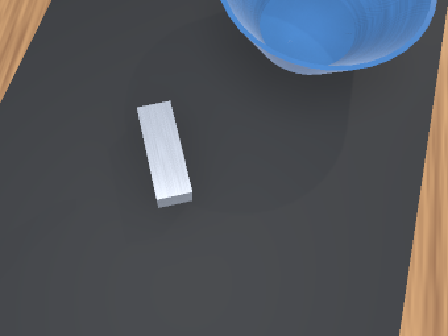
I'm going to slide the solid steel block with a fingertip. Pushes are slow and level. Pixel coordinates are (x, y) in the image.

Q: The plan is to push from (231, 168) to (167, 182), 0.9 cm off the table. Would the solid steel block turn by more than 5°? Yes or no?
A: Yes
